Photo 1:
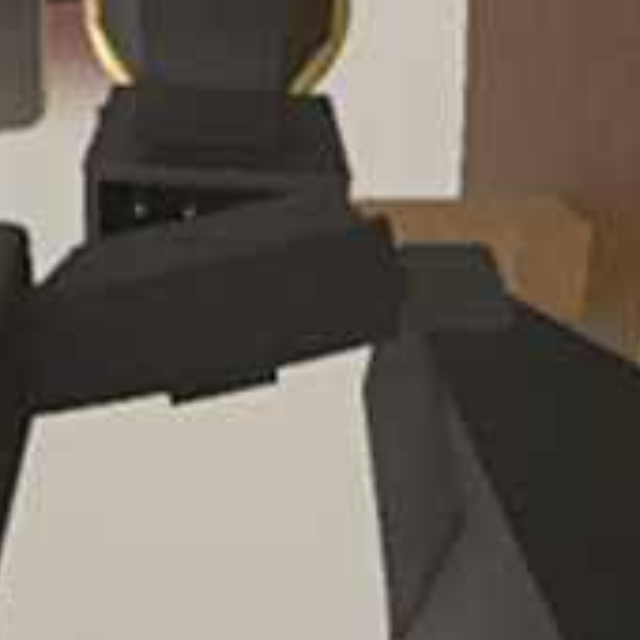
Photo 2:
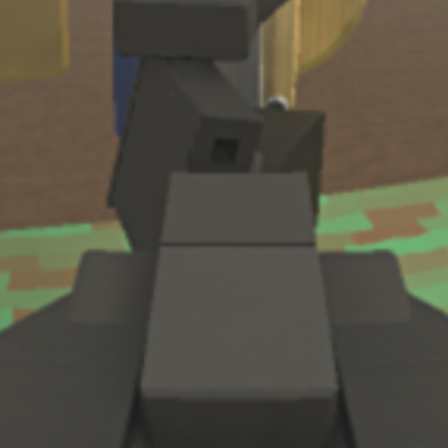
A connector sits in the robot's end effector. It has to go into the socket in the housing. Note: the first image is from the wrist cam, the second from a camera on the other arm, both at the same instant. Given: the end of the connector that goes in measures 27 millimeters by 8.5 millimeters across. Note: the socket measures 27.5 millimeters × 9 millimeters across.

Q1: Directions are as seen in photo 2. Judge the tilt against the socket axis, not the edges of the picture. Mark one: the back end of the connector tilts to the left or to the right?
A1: left
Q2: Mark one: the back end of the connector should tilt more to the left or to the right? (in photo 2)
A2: right
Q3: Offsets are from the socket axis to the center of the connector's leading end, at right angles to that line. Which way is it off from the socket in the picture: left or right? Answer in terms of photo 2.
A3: Left
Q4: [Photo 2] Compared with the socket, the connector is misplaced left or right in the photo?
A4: Left
